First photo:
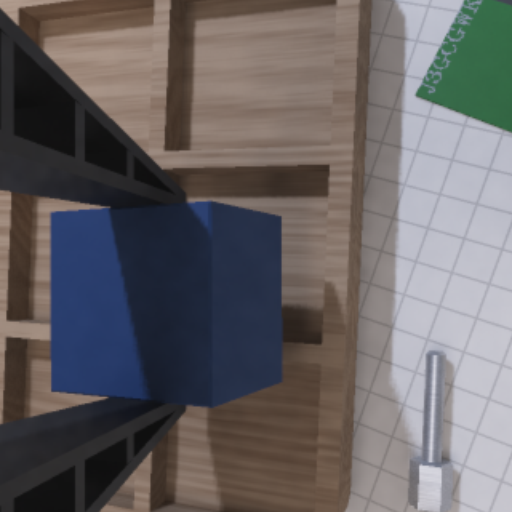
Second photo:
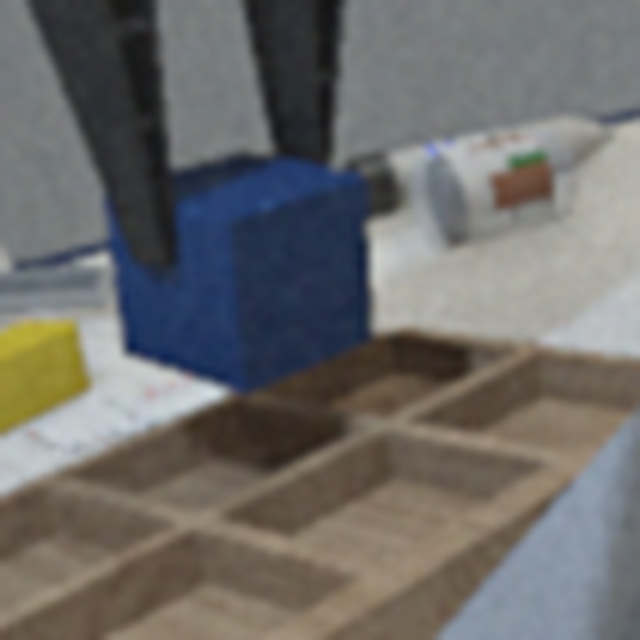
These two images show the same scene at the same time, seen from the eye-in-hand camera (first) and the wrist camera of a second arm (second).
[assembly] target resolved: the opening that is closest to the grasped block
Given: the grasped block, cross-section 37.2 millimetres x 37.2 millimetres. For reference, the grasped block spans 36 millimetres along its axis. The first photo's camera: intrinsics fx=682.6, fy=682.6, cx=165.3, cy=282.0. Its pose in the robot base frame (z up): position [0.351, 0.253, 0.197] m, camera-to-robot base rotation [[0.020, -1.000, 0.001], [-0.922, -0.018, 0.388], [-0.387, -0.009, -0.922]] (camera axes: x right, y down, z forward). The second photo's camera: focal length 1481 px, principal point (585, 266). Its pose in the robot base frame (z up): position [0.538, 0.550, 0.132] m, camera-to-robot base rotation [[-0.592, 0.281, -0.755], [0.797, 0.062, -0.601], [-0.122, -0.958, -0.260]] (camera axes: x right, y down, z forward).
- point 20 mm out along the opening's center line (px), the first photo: (214, 248)
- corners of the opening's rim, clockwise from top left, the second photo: (63, 475), (234, 399), (370, 426), (198, 513)
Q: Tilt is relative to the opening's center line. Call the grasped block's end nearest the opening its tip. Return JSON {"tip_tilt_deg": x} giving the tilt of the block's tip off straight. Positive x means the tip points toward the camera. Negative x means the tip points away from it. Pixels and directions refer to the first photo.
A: {"tip_tilt_deg": 7}
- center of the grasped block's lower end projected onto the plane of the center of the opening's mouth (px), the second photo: (266, 431)
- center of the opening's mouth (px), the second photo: (218, 450)
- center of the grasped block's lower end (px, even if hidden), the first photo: (208, 298)
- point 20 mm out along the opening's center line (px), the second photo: (200, 360)
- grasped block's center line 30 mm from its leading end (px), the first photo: (141, 302)
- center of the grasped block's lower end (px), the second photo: (250, 348)
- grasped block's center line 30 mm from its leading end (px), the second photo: (239, 211)
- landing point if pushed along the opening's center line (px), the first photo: (231, 297)
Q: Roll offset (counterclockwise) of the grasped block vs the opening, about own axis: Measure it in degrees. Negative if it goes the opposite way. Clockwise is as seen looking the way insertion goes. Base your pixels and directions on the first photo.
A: 2
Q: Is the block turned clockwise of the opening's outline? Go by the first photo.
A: No.
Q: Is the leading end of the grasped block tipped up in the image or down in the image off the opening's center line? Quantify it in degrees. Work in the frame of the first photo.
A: up, 1 deg
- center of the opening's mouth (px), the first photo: (238, 252)
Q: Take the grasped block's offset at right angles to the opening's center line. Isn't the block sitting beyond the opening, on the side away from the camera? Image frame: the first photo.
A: Yes
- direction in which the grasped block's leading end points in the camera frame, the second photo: [0.01, 0.95, 0.32]
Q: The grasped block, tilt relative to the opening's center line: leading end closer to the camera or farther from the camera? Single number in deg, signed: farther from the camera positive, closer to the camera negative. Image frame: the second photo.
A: 5
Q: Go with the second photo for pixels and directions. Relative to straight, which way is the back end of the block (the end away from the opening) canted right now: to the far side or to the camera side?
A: Camera side
